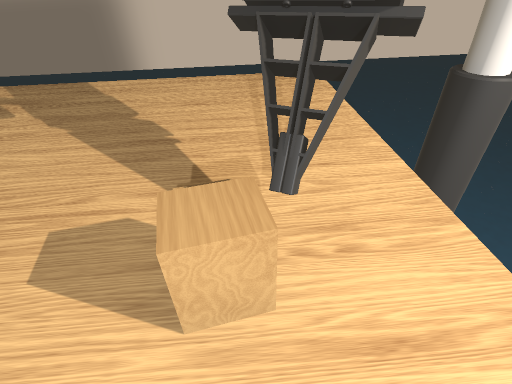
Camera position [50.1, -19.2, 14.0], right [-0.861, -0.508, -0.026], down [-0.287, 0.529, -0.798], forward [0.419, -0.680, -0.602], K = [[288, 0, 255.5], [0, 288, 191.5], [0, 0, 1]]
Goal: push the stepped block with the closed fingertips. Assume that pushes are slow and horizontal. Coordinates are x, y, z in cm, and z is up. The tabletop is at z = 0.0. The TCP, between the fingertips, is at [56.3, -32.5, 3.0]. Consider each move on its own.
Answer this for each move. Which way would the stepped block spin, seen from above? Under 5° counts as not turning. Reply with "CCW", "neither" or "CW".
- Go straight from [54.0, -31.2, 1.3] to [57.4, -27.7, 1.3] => neither
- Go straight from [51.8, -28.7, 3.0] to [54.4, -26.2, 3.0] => CW
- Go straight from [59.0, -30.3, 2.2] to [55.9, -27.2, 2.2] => CW
